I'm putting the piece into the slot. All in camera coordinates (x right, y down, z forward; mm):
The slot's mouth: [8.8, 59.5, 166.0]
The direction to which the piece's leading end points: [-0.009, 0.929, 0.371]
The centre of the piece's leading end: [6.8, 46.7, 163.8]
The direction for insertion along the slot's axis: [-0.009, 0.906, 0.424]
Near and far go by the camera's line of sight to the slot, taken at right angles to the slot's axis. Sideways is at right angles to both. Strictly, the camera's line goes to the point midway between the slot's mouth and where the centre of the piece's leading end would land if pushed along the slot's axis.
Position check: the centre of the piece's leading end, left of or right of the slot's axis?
Left

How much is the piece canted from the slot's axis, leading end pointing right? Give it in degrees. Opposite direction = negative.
0

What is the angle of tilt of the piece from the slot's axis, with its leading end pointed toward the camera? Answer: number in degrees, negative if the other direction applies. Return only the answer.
+3

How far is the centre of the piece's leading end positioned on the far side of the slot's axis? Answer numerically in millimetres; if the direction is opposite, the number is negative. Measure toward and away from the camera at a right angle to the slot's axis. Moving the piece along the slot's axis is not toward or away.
+3.3
